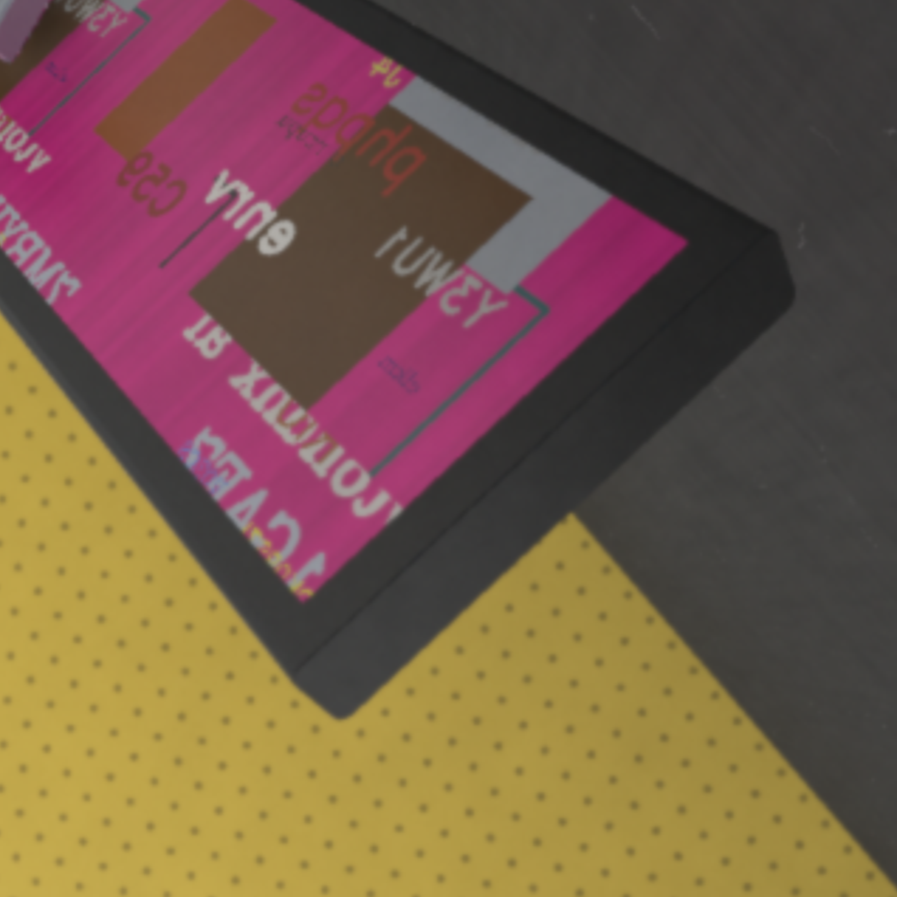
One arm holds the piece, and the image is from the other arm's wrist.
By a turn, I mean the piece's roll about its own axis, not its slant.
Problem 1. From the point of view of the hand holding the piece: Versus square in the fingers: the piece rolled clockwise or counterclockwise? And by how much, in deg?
counterclockwise, 16°
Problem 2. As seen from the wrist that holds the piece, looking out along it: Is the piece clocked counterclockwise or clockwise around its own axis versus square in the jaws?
counterclockwise
